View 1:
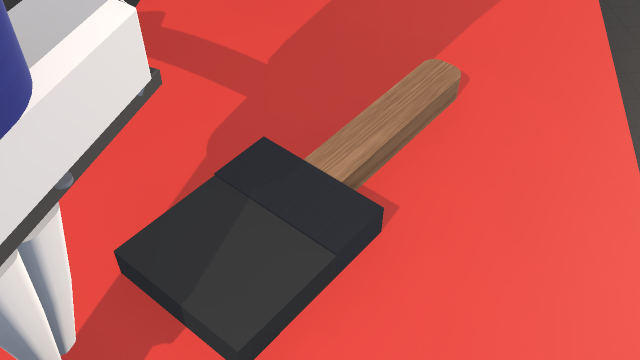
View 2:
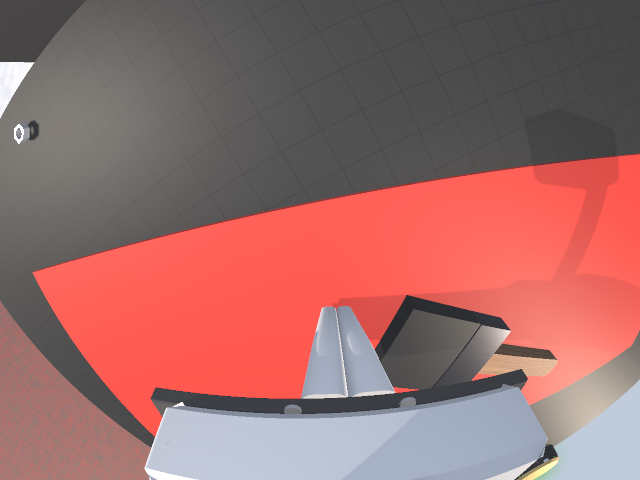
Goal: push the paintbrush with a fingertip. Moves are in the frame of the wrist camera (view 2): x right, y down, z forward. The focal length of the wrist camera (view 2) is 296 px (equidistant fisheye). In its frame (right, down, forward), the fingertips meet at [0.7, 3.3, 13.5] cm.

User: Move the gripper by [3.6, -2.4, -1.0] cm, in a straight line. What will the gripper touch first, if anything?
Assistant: Nothing

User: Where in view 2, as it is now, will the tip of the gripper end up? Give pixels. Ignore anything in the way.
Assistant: [417, 261]

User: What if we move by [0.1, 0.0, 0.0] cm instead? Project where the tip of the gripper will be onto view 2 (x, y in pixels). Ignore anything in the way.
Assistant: [337, 311]

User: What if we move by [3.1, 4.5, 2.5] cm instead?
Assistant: [384, 373]

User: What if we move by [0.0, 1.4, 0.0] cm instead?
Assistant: [335, 340]
